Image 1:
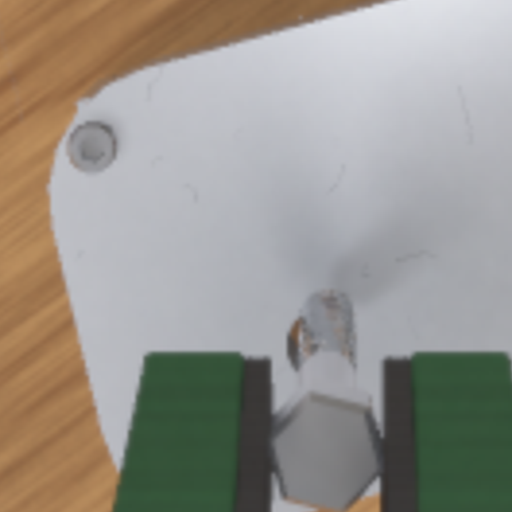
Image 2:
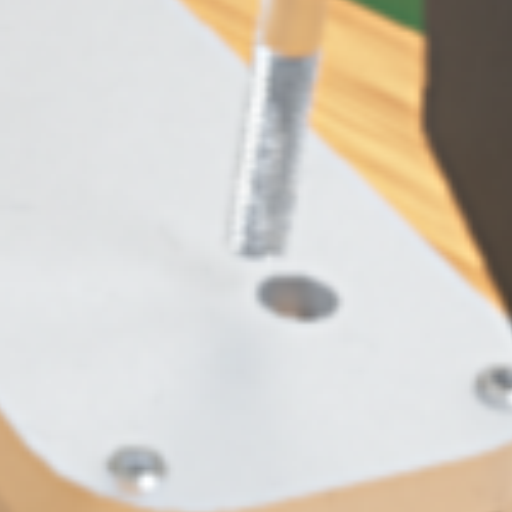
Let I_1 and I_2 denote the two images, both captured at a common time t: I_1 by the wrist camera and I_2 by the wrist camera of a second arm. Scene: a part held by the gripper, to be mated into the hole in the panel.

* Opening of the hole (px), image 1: (322, 346)
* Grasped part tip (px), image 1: (327, 315)
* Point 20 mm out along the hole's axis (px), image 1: (312, 418)
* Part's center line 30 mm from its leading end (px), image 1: (326, 435)
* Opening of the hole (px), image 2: (297, 297)
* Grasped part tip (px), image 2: (254, 248)
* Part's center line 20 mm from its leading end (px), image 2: (293, 16)
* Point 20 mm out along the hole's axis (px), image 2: (335, 74)
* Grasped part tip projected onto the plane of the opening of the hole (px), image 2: (247, 294)
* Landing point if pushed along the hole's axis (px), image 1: (328, 303)
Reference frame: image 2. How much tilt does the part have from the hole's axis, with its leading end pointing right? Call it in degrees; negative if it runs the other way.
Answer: 0
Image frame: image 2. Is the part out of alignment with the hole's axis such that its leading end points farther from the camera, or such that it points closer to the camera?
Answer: Closer
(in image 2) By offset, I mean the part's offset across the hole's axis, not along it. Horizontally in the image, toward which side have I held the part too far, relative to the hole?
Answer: The left.
